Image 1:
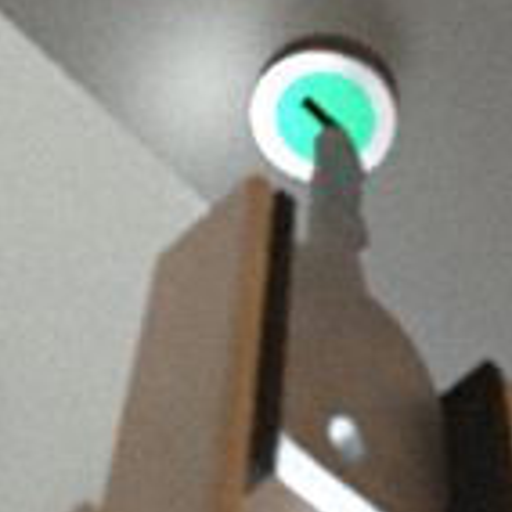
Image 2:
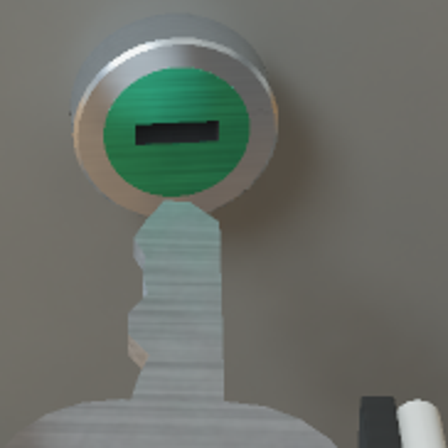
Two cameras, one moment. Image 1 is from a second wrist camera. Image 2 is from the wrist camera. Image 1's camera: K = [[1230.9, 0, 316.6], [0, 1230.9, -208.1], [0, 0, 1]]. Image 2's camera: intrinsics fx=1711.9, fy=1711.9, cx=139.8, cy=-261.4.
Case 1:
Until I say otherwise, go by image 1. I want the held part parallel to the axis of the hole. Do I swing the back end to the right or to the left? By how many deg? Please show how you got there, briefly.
Tip at x=340, y=136
50 mm back along its center line: x=335, y=488
If it were straight, that would be at x=284, y=445
The difference has a component of 58.9 px to the right
At about 12.29 px/mm, that's 58.9 / 12.29 = 4.8 mm
Its back end leans asin(4.8 / 50) = 6° that way, so its tip points to the left
Answer: Left, 6°

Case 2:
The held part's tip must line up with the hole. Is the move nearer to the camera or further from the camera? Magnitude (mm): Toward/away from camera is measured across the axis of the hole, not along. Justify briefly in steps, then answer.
Image 1: tip at x=340, y=136, hole at x=323, y=118
Image 2: tip at x=176, y=210, hole at x=176, y=132
Let g be the gap along the axis, d the offset away from image 1's camera, and s the offset to the right in image 1
s ≈ 2.5 mm
In image 1 it looks 1.6 mm out along the axis: 0.49 g + 0.87 d - 0.01 s = 1.6
In image 2 it looks 6.4 mm out along the axis: 0.53 g - 0.78 d + 0.33 s = 6.4
Solving: g = 7.3 mm, d = -2.2 mm
Answer: Further, 2.2 mm

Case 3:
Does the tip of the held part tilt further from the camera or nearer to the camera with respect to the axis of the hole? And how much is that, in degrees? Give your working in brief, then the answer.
Tip at x=340, y=136
50 mm back along its center line: x=335, y=488
If it were straight, that would be at x=284, y=445
The difference has a component of 34.1 px further from the camera
At about 10.19 px/mm, that's 34.1 / 10.19 = 3.3 mm
Its back end leans asin(3.3 / 50) = 4° that way, so its tip points nearer to the camera
Answer: Nearer, 4°
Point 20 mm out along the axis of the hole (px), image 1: x=304, y=206
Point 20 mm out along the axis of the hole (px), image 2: x=204, y=267
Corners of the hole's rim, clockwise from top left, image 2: x=134, y=124, x=218, y=120, x=218, y=141, x=134, y=145
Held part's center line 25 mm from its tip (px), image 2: x=173, y=408
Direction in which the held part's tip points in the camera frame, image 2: [0.03, -0.31, 0.95]
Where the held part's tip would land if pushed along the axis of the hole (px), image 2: x=167, y=164
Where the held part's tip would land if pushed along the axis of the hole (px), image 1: x=346, y=107
